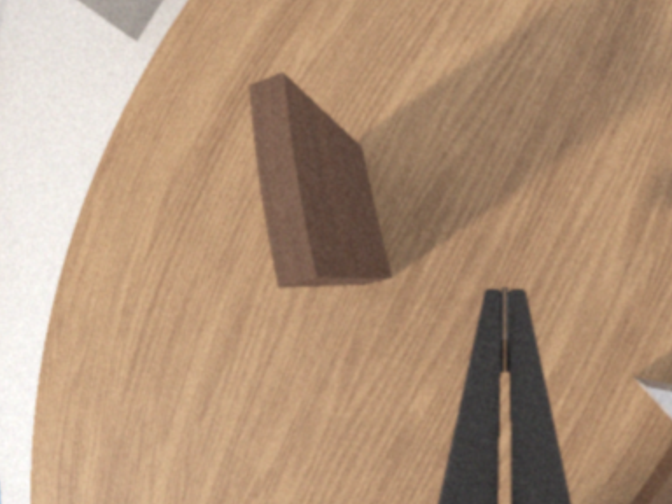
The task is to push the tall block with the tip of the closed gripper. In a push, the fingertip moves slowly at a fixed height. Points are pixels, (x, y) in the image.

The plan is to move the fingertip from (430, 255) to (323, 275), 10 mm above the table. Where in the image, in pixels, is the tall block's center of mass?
(329, 198)

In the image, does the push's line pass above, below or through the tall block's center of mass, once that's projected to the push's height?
Below it

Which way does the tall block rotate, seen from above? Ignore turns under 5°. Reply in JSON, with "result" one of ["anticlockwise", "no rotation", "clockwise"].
{"result": "clockwise"}
